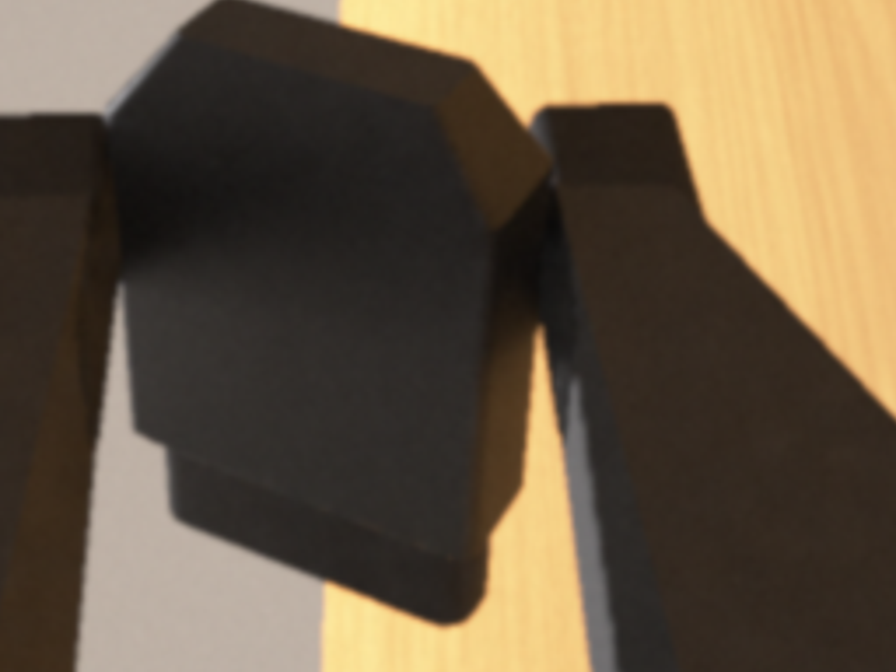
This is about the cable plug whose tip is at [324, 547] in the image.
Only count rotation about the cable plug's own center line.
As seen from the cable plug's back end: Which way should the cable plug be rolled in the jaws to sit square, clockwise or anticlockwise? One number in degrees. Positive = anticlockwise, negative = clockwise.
30
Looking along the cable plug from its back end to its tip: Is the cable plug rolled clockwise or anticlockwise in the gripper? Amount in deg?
clockwise, 30°
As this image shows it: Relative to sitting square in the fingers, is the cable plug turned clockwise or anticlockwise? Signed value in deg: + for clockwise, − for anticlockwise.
30
